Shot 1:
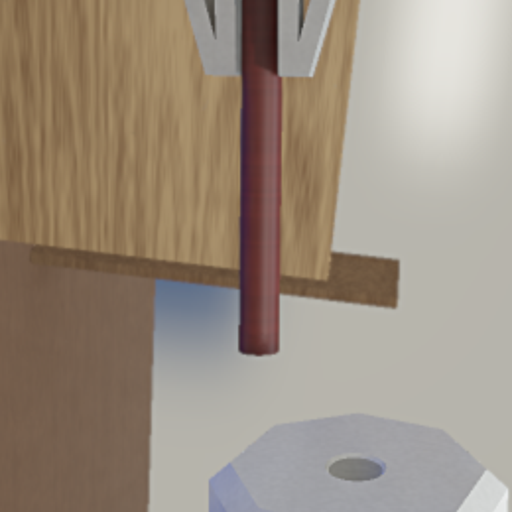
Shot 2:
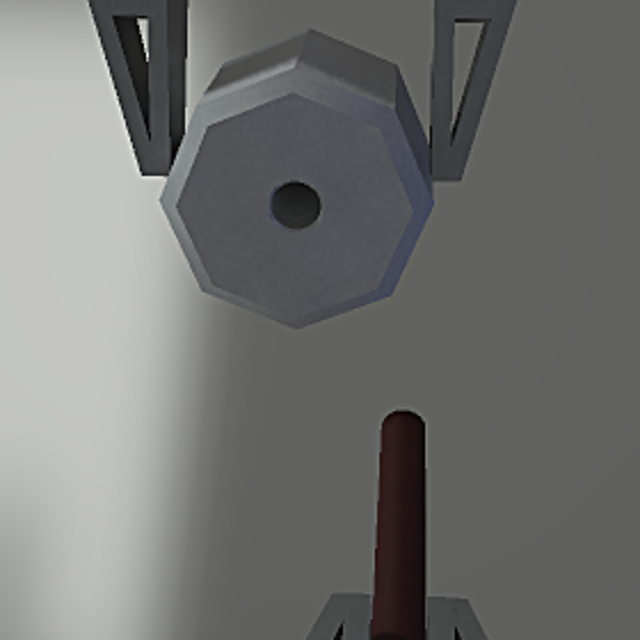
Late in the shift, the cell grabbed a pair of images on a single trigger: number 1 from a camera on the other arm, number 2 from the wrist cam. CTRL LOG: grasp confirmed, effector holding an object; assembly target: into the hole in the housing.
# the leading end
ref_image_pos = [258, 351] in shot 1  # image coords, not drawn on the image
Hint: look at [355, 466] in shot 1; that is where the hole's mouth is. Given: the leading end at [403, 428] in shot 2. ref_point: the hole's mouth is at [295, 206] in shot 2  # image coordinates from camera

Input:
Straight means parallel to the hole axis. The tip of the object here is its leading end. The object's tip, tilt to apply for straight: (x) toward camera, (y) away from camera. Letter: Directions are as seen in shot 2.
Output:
y
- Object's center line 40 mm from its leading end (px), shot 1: [262, 42]
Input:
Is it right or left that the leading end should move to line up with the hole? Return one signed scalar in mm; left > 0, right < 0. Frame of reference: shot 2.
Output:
15.7
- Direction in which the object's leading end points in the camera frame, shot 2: [0.07, -0.44, 0.90]
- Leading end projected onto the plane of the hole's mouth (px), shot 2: [403, 417]
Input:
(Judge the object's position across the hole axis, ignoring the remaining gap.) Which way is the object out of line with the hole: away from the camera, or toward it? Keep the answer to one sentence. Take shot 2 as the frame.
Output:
It is out of line away from the camera.
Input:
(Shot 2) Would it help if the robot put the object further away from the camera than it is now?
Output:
No
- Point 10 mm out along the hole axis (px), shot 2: [287, 235]
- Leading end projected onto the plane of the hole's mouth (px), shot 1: [258, 370]
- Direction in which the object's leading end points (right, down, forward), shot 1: [-0.02, 0.99, 0.12]
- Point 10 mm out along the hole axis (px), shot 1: [357, 380]
